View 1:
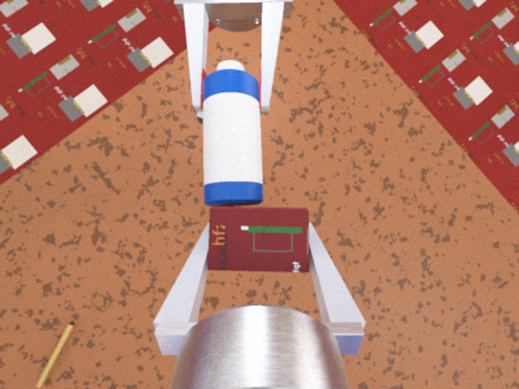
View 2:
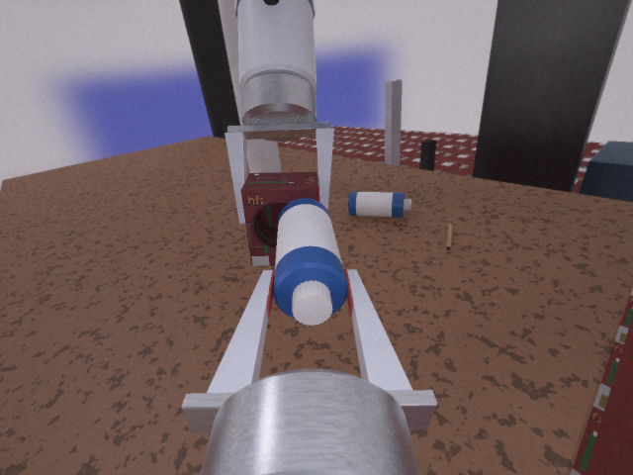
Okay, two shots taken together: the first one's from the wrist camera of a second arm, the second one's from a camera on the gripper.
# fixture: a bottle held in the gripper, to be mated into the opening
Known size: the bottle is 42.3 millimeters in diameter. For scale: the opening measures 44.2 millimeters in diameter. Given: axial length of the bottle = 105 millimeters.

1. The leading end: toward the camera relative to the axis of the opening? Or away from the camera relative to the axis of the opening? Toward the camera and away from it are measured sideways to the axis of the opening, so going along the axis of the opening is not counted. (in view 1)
toward
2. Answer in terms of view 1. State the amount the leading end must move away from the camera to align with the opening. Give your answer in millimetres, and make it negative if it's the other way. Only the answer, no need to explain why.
6.7
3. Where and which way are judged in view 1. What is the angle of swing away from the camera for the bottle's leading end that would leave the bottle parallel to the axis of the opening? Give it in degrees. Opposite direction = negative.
0
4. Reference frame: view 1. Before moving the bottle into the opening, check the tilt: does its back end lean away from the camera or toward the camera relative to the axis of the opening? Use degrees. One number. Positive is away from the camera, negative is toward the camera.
0
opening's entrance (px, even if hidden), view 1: (263, 210)
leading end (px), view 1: (234, 204)
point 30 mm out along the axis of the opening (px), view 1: (263, 171)
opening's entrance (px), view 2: (279, 228)
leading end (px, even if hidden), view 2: (304, 221)
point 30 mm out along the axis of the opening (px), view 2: (276, 247)
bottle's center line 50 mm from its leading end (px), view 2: (307, 254)
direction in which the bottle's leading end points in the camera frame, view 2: [-0.07, -0.50, 0.87]
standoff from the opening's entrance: 3.1 mm
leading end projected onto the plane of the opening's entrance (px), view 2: (304, 219)
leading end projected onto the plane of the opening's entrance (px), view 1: (233, 209)
